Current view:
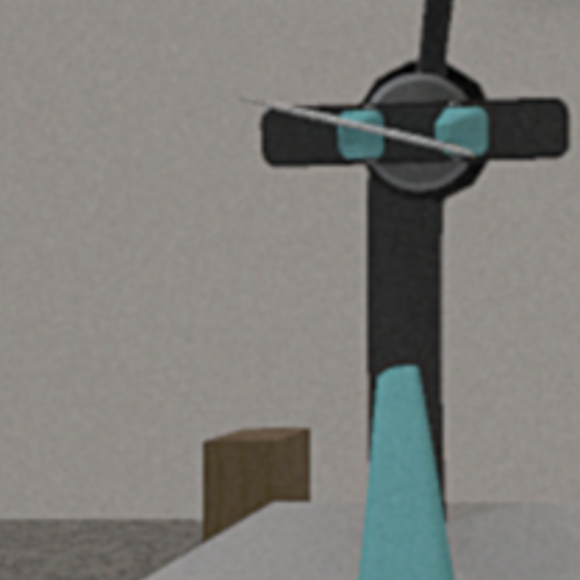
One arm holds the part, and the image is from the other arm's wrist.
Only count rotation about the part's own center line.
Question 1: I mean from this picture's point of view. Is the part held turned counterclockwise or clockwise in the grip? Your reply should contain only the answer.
Clockwise

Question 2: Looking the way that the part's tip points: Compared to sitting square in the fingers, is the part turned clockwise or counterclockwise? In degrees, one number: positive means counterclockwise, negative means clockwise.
15

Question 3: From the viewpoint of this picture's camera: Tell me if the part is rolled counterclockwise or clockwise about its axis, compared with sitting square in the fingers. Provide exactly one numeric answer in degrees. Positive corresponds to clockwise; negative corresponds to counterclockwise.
15
